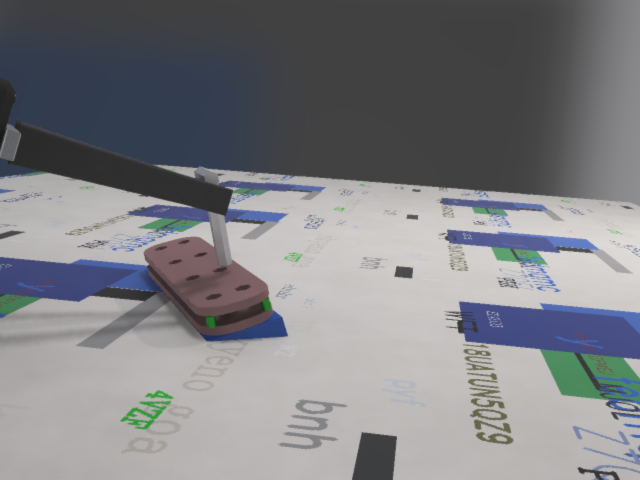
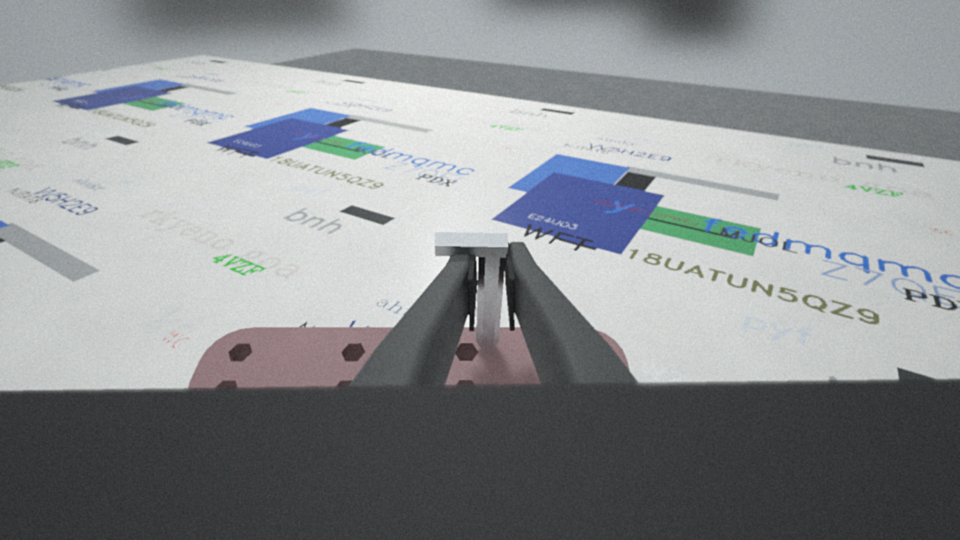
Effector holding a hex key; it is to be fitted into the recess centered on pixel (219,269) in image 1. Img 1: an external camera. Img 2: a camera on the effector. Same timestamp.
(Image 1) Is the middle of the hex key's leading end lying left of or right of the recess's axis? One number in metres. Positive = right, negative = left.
0.004
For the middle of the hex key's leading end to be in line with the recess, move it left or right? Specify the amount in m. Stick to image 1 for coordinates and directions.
0.004 m left
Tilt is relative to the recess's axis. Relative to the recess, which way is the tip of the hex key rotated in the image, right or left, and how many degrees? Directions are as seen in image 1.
Left, 2 degrees
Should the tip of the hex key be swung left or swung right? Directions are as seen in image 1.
It should be swung right.
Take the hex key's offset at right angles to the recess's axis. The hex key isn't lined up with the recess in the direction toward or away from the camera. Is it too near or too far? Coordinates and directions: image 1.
Too near
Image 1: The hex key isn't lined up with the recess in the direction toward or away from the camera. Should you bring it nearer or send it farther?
Farther
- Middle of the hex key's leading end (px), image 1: (225, 264)
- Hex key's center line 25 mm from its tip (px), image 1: (217, 223)
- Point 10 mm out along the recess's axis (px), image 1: (216, 253)
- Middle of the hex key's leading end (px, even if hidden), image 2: (487, 341)
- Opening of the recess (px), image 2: (466, 352)
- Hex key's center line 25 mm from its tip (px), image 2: (489, 299)
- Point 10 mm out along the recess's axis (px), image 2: (465, 337)
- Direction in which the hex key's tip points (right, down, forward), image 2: [-0.03, 0.71, 0.70]
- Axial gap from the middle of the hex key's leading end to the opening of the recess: 0.005 m
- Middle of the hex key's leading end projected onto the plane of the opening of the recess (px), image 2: (487, 348)
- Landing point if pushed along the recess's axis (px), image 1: (226, 272)
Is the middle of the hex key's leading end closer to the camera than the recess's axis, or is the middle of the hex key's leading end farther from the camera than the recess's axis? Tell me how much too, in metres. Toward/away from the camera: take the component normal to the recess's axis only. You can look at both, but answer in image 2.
0.002 m farther
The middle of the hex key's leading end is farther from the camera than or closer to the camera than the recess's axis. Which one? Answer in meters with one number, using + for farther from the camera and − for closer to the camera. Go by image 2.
0.002
